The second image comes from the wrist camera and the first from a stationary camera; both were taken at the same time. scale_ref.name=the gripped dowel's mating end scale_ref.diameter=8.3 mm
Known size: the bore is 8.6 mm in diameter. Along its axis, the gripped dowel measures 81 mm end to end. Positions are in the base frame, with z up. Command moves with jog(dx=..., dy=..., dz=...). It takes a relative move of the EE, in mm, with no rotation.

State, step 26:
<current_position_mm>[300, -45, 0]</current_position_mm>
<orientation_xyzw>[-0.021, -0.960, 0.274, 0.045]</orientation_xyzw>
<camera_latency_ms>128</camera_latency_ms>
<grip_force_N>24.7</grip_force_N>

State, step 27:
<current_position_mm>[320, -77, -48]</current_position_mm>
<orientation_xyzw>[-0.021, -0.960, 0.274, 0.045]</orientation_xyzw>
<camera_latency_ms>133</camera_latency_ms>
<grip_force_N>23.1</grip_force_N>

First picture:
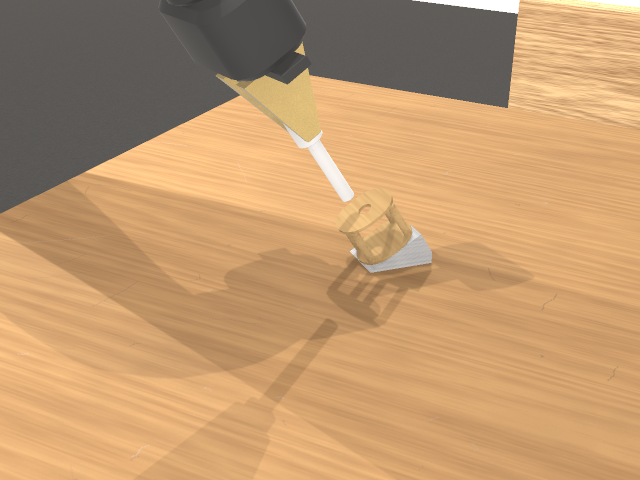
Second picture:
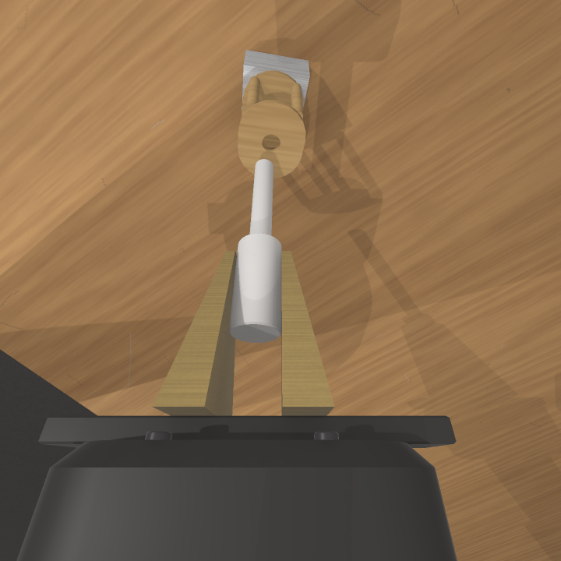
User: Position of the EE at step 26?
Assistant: [300, -45, 0]

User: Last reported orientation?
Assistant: [-0.021, -0.960, 0.274, 0.045]

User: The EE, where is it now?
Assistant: [320, -77, -48]
